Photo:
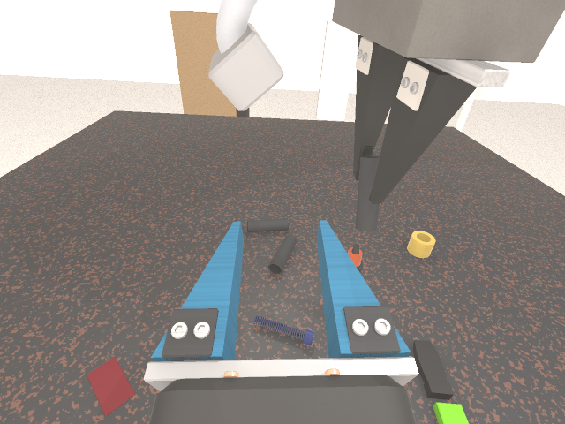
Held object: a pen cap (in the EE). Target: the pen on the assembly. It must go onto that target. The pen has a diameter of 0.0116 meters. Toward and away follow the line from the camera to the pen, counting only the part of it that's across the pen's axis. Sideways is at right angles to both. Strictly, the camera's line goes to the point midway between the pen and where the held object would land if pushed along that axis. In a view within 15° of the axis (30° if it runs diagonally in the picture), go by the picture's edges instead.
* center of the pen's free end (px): (357, 245)
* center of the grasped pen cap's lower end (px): (365, 228)
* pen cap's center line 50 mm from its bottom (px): (371, 158)
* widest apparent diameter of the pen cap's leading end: 21 px
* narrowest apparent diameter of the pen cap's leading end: 7 px
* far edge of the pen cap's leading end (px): (367, 224)
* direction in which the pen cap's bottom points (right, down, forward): [0.00, 0.96, 0.29]
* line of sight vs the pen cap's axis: 71 degrees
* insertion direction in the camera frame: [-0.05, 0.83, 0.56]
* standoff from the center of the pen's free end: 14.8 mm
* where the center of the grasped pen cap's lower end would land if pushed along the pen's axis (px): (361, 243)
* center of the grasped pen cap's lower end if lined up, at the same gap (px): (361, 229)
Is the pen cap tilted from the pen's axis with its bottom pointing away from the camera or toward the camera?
toward
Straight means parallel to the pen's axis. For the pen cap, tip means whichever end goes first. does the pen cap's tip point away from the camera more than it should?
no
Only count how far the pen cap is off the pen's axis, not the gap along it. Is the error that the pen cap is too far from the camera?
Yes
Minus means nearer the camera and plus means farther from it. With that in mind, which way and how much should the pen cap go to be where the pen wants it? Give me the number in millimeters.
-3.4 mm
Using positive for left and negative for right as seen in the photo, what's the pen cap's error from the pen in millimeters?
-2.9 mm
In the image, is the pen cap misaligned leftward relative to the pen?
No
